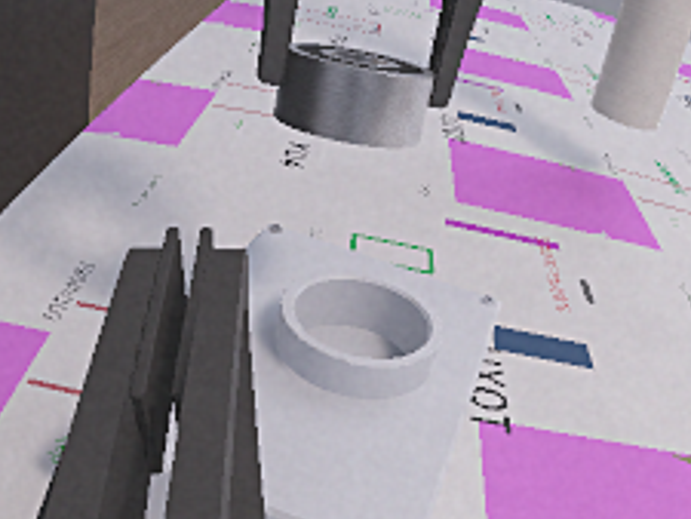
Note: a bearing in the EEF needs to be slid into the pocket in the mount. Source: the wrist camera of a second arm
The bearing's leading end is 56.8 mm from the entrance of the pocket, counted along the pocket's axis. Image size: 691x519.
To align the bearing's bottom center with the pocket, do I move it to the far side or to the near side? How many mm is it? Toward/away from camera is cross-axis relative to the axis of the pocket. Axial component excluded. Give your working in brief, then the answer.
Bottom at (346, 126), pocket at (362, 313)
Gap along the axis ≈ 56.8 mm
Pushed straight in, it lands at (313, 289)
Its miss has a component of 13.6 px to the far side
Scale that way ≈ 1.69 px/mm
Offset = 13.6 / 1.69 = 8.0 mm
Answer: near side, 8.0 mm
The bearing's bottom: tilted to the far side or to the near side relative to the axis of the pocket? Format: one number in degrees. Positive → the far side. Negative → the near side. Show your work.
If it were straight, the bearing would be seen about 70° from end-on
It's seen about 78° from end-on
Its top leans 78 - 70 = 8° to the far side, so its bottom points to the near side
Answer: -8
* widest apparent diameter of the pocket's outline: 137 px
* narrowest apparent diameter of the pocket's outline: 75 px
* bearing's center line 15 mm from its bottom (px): (356, 76)
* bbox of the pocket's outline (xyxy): [294, 276, 428, 356]
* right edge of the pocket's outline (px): (429, 328)
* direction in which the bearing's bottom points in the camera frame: [-0.19, 0.88, 0.44]
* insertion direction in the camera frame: [-0.19, 0.81, 0.56]
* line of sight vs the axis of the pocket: 57°
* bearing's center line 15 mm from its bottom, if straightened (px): (356, 77)
